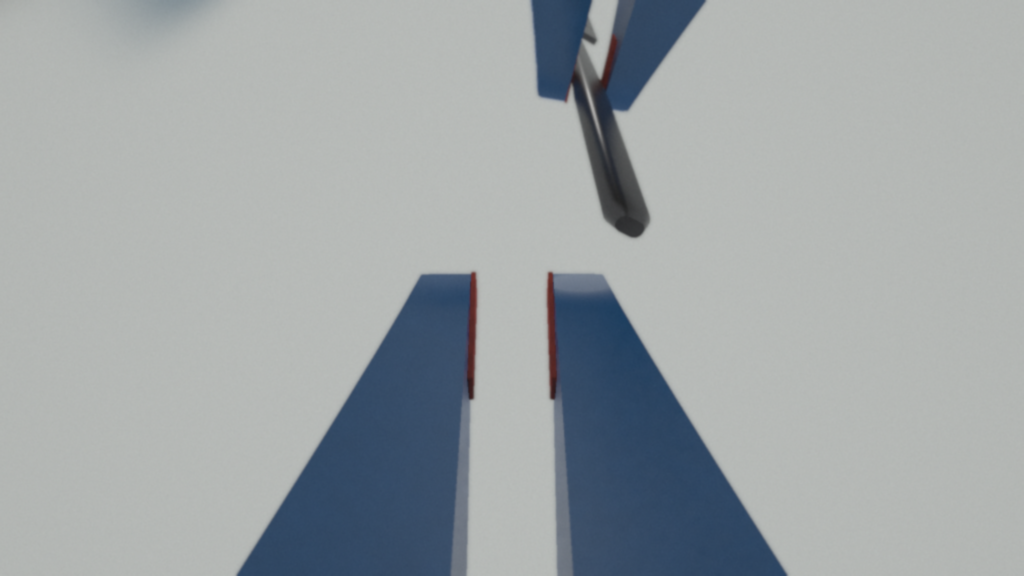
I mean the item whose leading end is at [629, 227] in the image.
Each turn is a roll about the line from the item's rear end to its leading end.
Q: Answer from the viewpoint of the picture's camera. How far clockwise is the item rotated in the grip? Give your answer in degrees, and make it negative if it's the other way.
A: 19

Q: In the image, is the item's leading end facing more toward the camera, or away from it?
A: Toward

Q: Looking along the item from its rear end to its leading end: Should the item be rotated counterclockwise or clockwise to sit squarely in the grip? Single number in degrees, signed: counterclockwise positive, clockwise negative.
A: -19
